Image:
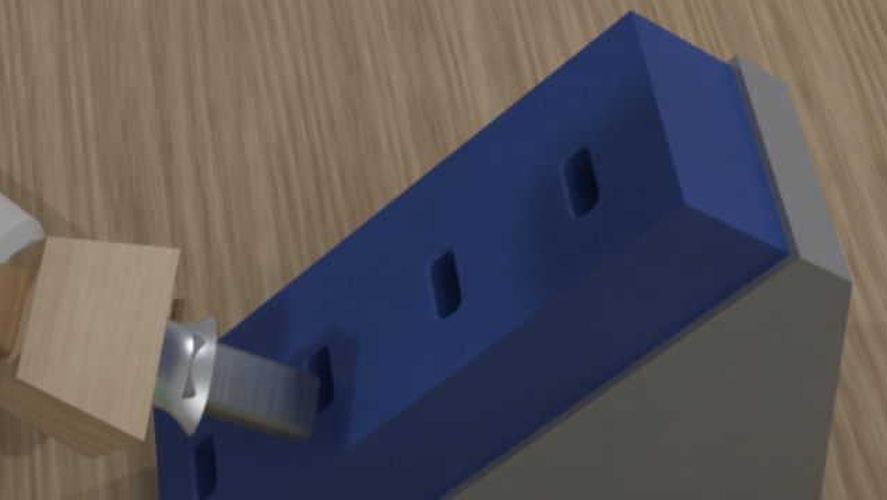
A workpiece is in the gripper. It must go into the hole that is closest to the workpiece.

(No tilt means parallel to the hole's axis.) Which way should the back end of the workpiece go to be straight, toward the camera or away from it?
Toward the camera, by 5.1°.

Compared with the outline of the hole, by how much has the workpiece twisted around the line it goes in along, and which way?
Clockwise, 19.6°.

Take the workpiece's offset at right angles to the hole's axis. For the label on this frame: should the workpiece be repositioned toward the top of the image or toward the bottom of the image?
Top

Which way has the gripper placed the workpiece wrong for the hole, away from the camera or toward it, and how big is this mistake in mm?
Toward the camera, 3 mm.

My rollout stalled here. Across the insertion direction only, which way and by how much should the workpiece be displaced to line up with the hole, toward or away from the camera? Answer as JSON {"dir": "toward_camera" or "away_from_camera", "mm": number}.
{"dir": "away_from_camera", "mm": 3}
